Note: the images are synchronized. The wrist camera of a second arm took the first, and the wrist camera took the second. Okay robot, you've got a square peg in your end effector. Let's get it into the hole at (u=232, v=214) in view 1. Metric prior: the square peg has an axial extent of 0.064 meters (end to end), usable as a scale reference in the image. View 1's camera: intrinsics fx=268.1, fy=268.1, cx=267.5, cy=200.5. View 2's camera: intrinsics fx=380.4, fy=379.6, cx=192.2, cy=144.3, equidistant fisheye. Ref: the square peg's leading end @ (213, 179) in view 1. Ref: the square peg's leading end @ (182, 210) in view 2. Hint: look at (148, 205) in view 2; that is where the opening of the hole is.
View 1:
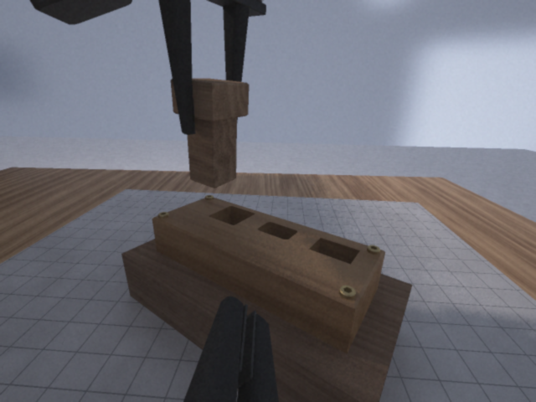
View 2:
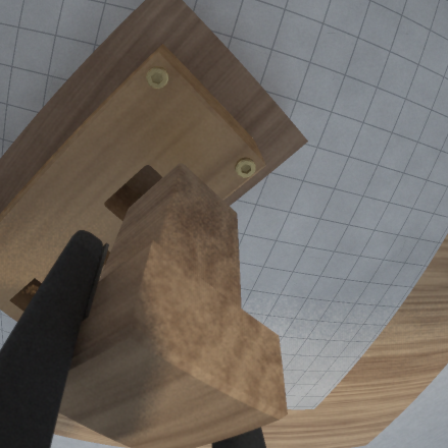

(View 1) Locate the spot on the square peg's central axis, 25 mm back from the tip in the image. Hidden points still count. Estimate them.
(212, 144)
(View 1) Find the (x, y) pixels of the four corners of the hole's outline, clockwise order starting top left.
(207, 216), (231, 205), (255, 213), (233, 225)
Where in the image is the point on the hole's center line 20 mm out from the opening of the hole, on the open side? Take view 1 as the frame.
(231, 187)
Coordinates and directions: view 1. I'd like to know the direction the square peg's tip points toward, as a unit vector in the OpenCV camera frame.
[-0.07, 0.89, 0.45]
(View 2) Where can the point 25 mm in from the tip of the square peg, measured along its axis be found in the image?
(172, 266)
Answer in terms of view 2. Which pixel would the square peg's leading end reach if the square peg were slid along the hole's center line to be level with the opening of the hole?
(182, 177)
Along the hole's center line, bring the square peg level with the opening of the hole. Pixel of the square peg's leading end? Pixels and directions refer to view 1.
(215, 208)
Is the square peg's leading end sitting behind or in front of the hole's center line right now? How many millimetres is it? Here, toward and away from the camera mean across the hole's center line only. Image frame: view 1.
12 mm behind
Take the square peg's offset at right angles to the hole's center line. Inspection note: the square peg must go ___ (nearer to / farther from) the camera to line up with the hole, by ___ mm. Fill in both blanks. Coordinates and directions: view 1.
Nearer to, 12 mm
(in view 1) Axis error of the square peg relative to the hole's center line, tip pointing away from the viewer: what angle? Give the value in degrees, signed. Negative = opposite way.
5
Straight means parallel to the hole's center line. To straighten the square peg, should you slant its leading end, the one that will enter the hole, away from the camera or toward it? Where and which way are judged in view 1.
toward
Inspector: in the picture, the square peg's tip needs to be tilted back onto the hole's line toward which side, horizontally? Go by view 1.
Right
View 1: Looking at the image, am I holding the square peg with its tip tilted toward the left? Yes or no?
Yes
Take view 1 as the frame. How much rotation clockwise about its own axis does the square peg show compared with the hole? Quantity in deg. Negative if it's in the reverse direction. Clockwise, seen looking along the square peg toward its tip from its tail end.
-2
